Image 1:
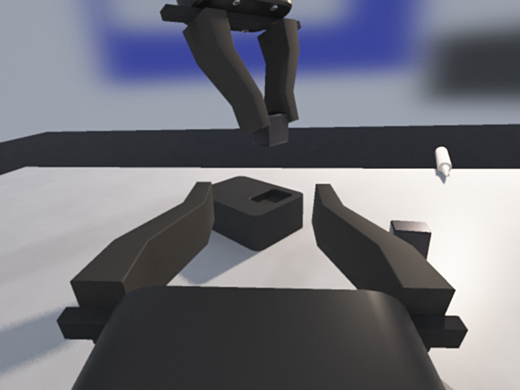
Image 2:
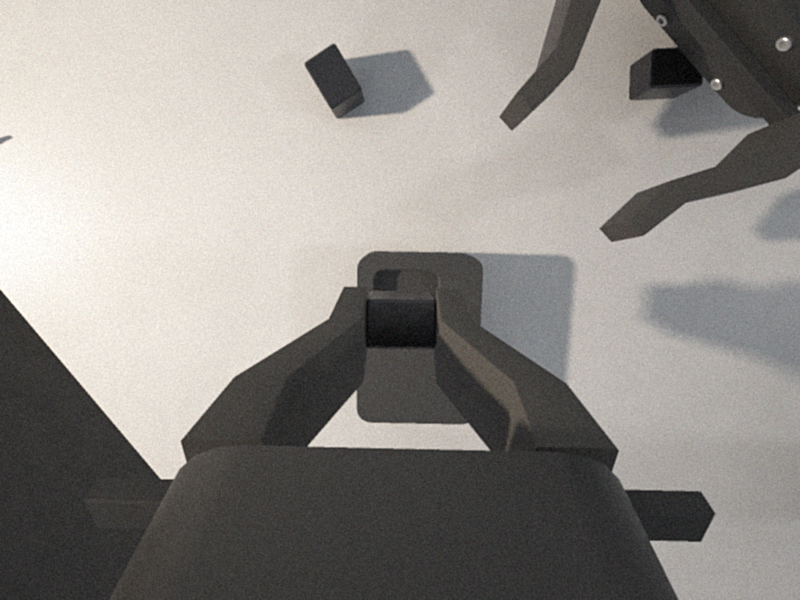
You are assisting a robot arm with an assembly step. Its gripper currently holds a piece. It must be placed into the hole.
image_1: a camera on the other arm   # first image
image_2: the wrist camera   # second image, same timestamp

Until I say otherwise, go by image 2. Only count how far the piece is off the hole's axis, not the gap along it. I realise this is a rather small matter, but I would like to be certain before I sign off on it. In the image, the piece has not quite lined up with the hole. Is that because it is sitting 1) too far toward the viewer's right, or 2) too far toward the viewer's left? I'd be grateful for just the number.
2

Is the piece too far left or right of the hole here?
left
